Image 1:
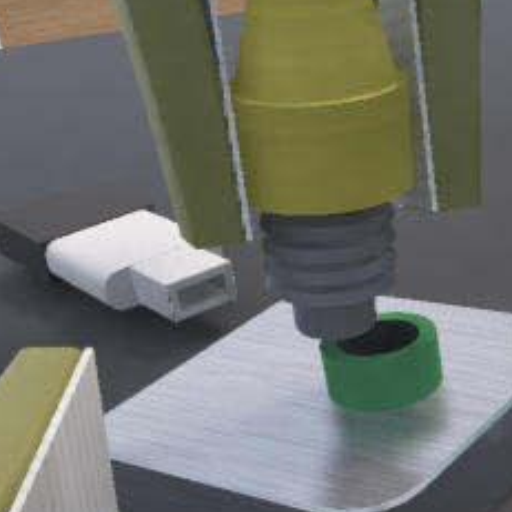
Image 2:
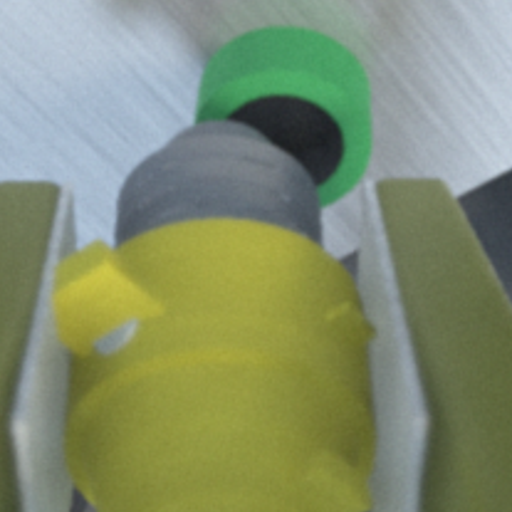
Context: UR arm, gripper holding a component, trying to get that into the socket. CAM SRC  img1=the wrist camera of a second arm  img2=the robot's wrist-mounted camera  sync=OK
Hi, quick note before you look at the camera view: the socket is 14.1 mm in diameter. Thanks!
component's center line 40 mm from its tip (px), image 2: (220, 464)
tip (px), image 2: (218, 168)
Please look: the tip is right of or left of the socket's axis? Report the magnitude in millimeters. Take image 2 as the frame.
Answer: left, 6.6 mm
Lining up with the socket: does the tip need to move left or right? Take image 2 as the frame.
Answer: right
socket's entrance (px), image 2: (281, 146)
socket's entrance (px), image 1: (377, 337)
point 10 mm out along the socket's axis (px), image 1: (368, 281)
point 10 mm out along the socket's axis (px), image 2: (276, 204)
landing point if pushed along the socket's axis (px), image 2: (221, 143)
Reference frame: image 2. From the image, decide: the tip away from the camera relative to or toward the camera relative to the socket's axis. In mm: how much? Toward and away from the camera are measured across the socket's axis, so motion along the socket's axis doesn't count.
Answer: away, 0.4 mm
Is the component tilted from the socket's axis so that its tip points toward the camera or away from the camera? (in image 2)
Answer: toward
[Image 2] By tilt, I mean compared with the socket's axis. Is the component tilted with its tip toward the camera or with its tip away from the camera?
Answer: It's tilted 2° with its tip toward the camera.
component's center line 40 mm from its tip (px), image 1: (314, 73)
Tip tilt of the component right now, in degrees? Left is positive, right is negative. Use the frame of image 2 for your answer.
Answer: +5°
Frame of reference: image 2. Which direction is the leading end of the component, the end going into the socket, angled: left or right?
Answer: left
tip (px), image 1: (335, 323)
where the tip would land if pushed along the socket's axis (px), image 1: (340, 346)
